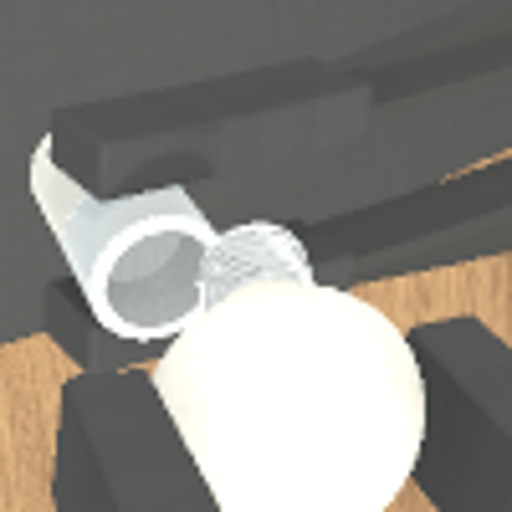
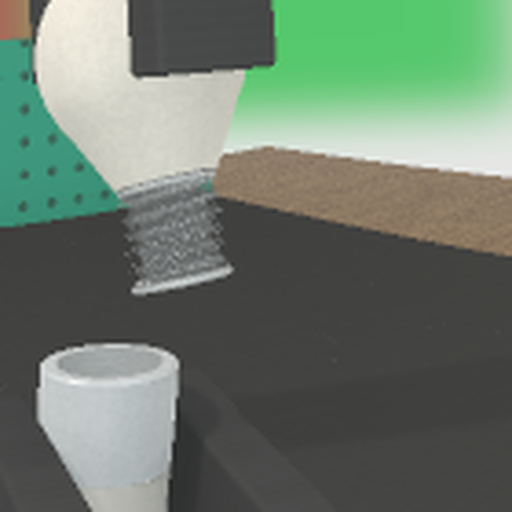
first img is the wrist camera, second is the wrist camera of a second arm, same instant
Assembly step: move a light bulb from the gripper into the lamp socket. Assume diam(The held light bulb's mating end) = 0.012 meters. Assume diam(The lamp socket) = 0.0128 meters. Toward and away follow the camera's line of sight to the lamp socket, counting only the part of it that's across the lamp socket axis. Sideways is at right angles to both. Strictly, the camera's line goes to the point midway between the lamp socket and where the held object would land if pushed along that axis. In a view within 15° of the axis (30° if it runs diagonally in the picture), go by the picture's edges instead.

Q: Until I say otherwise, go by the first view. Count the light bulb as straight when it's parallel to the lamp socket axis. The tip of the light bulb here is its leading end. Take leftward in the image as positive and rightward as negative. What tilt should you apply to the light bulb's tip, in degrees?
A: 14°
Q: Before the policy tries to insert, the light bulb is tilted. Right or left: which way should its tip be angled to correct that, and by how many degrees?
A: Left, 14 degrees
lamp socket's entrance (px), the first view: (160, 280)
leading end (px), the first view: (252, 267)
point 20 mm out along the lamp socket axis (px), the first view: (215, 367)
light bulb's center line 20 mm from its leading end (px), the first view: (274, 376)
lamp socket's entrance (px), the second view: (109, 361)
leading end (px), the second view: (182, 284)
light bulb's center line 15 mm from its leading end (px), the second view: (161, 155)
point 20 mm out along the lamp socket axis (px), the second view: (113, 196)
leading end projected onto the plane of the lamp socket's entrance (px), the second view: (178, 369)
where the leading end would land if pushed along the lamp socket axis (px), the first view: (221, 229)
